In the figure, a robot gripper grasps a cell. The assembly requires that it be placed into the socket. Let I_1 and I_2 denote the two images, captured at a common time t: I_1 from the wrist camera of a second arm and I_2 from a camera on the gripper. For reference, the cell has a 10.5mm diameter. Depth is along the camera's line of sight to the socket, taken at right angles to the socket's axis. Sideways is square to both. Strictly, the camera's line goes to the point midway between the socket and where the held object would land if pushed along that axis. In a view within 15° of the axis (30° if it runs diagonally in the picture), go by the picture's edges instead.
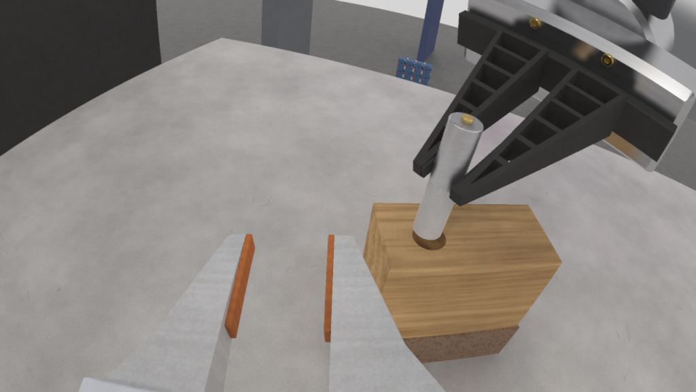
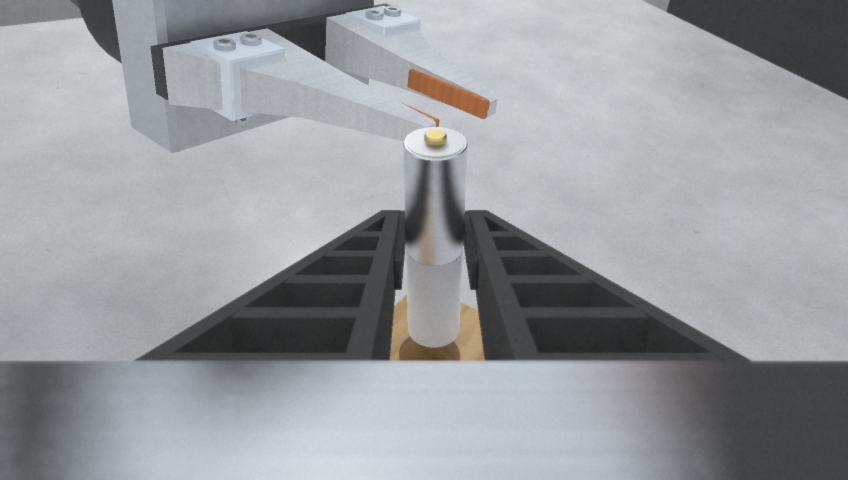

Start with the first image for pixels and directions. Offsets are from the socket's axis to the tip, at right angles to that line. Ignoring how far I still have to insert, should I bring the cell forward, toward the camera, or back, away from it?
I should bring it back.

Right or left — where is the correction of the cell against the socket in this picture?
Right
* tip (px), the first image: [427, 229]
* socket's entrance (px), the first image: [429, 237]
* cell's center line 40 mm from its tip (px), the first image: [462, 132]
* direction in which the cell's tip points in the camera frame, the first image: [-0.13, 0.74, 0.65]
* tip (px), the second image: [433, 329]
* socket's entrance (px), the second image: [429, 354]
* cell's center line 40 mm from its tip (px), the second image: [435, 162]
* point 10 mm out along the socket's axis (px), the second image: [431, 320]
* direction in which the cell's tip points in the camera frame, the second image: [0.00, 0.78, 0.62]
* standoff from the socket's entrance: 4.8 mm
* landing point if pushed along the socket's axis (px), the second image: [432, 345]
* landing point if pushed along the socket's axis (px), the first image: [423, 239]

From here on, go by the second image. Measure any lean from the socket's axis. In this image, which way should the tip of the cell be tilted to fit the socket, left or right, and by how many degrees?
Left, 2 degrees

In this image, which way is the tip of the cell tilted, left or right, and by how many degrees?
Right, 2 degrees
